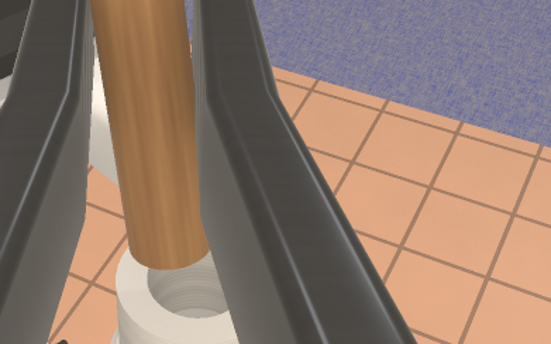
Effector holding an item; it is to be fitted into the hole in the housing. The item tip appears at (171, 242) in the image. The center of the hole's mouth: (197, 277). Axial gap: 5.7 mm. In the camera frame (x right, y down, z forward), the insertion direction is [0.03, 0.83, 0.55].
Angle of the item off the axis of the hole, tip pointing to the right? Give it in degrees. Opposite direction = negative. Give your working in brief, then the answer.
Tip at (171, 242)
20 mm back along its center line: (149, 86)
If it were straight, that would be at (168, 102)
The difference has a component of 19.5 px to the left
At about 9.82 px/mm, that's 19.5 / 9.82 = 2.0 mm
Its rear end leans asin(2.0 / 20) = 6° that way, so its tip points to the right
Answer: 6

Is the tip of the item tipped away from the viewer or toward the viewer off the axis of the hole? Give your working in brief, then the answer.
If it were straight, the item would be seen about 43° from end-on
It's seen about 52° from end-on
Its rear end leans 52 - 43 = 9° away from the viewer, so its tip points toward the viewer
Answer: Toward
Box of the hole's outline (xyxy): [147, 240, 247, 318]
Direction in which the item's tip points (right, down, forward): [0.12, 0.90, 0.42]
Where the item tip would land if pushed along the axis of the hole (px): (171, 277)
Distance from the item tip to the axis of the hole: 2.9 mm
